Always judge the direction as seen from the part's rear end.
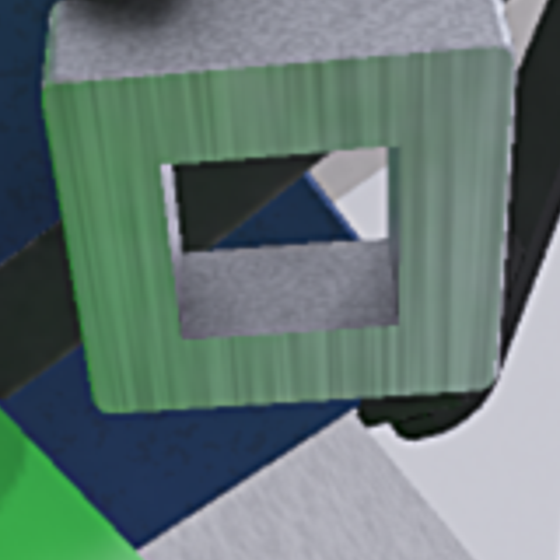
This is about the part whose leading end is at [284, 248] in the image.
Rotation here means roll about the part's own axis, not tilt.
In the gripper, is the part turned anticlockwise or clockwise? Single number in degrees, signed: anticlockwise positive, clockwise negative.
31

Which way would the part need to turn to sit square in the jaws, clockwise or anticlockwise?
clockwise
